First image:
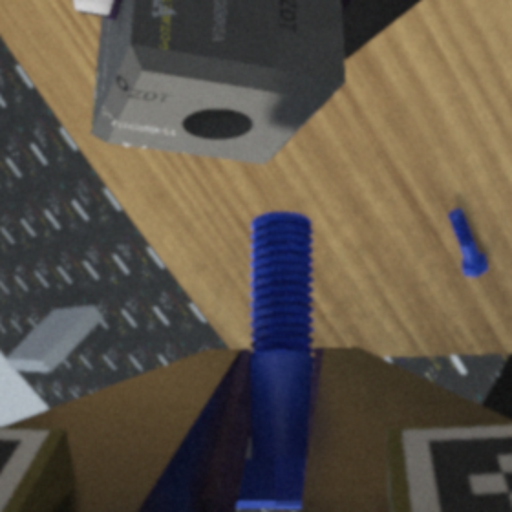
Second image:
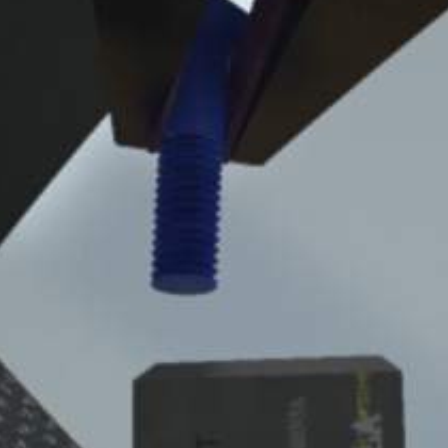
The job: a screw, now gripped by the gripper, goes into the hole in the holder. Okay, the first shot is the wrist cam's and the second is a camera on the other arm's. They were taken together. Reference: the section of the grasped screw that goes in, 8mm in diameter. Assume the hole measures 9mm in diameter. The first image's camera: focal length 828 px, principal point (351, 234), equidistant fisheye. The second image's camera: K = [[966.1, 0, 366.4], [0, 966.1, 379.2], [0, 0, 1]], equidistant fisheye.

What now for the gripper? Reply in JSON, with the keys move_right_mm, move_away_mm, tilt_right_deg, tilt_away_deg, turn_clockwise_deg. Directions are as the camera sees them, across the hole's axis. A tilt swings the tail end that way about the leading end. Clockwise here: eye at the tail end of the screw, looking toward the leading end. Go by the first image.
{"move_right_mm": -8.0, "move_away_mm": -5.7, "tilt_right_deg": 2, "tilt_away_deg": 1, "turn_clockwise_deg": 0}
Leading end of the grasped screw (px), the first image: (282, 221)
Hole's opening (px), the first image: (217, 124)
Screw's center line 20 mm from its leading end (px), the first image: (282, 377)
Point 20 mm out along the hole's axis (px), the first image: (217, 279)
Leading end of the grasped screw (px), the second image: (184, 287)
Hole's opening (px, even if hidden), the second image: (266, 375)
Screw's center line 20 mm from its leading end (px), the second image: (191, 126)
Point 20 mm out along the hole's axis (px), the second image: (263, 201)
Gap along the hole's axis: 10.9 mm
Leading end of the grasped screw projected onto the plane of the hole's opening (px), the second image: (184, 382)
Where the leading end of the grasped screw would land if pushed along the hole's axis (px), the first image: (280, 143)
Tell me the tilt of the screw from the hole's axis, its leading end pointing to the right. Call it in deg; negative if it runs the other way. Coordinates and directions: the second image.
-2
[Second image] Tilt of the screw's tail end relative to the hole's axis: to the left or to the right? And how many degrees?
2° right
